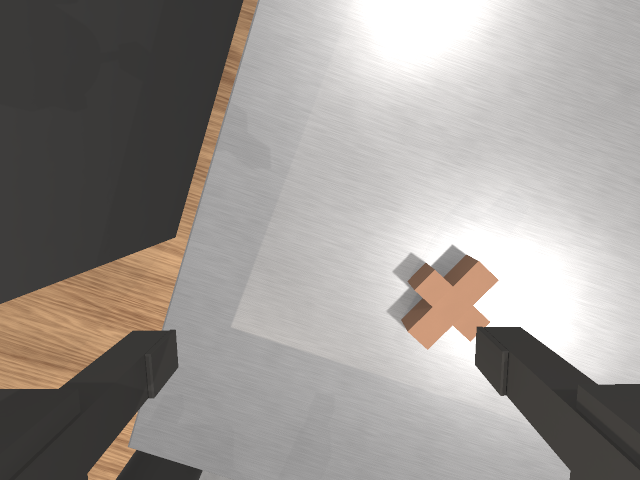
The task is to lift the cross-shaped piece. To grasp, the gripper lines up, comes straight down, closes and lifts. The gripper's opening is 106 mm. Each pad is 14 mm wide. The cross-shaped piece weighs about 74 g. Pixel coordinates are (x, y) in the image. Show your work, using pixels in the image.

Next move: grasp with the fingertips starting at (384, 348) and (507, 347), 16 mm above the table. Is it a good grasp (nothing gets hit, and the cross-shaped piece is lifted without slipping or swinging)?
Way in: clear.
The fingers overlap it by 13 mm from their tips.
They meet a corner or a slope.
That's too steep for friction to hold.
Answer: No
